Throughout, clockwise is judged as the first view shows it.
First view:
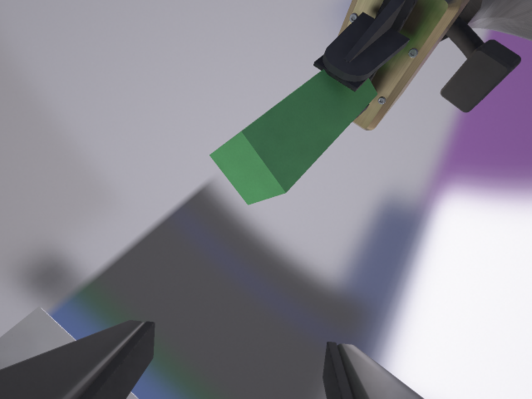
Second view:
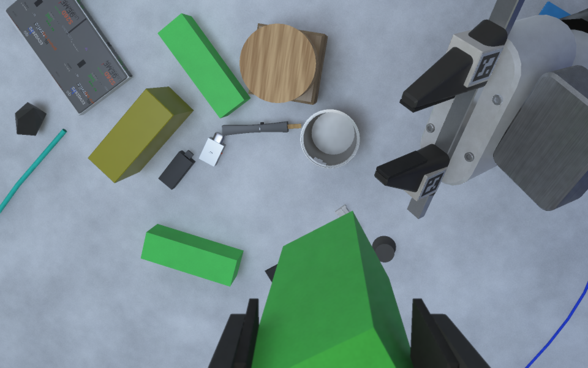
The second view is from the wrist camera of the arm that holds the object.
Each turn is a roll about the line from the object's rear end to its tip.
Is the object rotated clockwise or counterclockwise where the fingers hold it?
Clockwise
